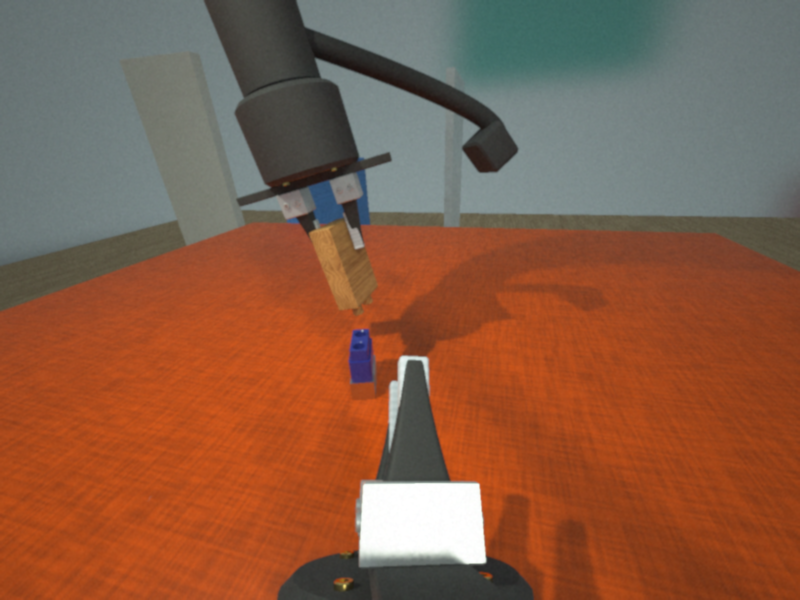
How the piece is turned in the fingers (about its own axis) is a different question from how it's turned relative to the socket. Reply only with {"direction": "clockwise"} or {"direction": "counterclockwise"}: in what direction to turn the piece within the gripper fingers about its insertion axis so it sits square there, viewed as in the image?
{"direction": "counterclockwise"}
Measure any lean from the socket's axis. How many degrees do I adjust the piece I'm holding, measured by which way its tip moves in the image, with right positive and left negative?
-12.5°
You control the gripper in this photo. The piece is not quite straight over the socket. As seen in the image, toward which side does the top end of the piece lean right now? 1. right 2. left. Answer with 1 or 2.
2
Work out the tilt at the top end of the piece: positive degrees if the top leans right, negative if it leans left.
-12.5°
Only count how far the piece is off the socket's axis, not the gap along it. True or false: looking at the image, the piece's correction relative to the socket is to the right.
False
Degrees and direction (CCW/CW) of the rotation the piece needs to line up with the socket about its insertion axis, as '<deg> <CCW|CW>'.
20.9 CCW
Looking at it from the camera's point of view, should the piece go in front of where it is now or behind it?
front
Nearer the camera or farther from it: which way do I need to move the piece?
Nearer the camera.
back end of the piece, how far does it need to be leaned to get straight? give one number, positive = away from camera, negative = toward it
-5.4°
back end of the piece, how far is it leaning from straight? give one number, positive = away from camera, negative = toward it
+5.4°
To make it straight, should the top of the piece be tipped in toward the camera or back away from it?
It should be tipped 5.4 degrees in toward the camera.
